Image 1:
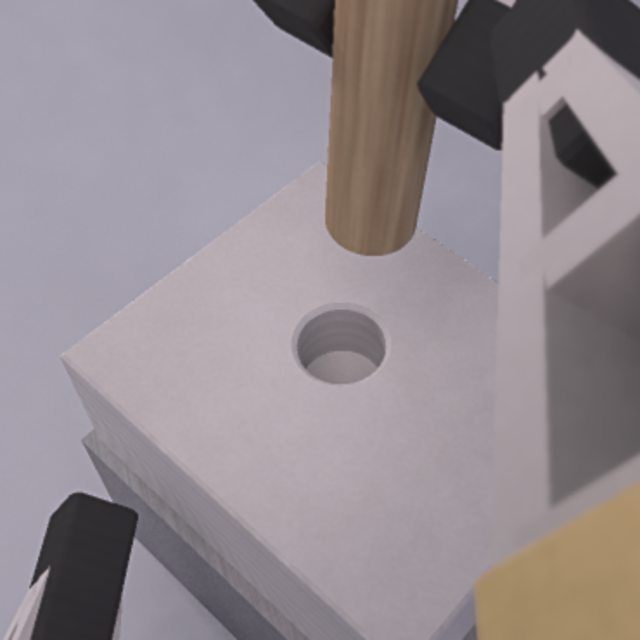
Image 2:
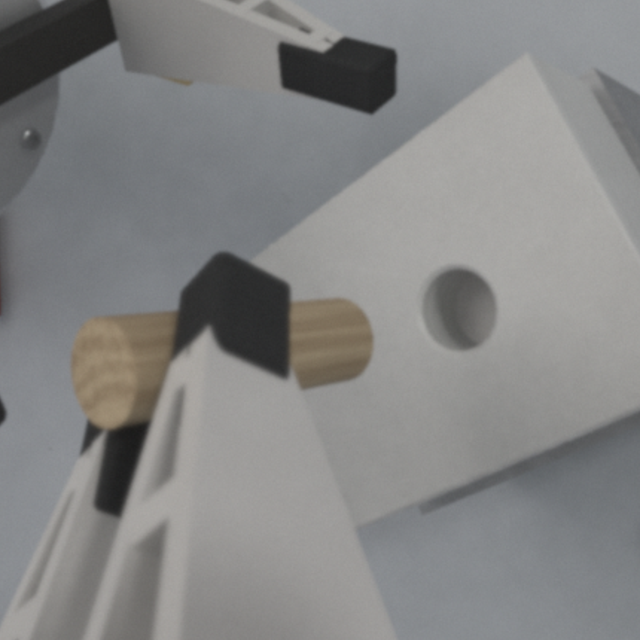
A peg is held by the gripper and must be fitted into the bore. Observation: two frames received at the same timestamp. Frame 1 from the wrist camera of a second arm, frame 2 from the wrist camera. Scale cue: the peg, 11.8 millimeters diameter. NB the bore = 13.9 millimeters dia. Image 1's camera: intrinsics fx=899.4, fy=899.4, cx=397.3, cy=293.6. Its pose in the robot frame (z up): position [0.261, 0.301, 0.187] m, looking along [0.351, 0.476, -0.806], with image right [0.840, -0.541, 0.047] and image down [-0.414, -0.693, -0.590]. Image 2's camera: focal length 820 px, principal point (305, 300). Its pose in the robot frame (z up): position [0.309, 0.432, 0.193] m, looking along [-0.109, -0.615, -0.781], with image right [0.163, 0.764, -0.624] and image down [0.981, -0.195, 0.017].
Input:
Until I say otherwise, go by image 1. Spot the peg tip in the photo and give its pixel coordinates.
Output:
(370, 219)
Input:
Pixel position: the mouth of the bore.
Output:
(341, 343)
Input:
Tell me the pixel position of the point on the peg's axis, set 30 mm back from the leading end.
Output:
(393, 31)
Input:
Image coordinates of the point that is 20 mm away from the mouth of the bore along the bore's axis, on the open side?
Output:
(341, 263)
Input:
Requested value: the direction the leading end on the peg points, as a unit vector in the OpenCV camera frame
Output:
[-0.10, 0.56, 0.82]
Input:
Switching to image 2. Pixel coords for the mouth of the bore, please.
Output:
(455, 310)
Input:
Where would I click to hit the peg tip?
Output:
(340, 339)
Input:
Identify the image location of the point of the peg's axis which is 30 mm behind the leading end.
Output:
(172, 362)
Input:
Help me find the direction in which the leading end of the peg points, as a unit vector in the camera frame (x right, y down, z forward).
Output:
[0.66, -0.05, 0.75]
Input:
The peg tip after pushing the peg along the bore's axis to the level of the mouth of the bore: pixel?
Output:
(445, 329)
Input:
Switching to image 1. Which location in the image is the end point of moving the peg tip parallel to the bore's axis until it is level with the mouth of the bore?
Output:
(366, 347)
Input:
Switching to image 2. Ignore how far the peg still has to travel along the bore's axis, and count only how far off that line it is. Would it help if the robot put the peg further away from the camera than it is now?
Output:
No
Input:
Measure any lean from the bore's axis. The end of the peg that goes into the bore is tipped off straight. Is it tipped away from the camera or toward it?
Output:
toward
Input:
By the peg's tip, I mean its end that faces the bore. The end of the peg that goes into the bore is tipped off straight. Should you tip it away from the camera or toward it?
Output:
away
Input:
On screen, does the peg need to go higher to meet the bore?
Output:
Yes
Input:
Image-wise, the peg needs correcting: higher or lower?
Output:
Higher
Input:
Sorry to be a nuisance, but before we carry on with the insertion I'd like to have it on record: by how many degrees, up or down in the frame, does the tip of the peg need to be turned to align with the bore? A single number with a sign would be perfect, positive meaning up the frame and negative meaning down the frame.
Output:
-2°
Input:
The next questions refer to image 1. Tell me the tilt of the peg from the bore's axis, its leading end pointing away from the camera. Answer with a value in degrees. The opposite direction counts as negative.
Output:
2
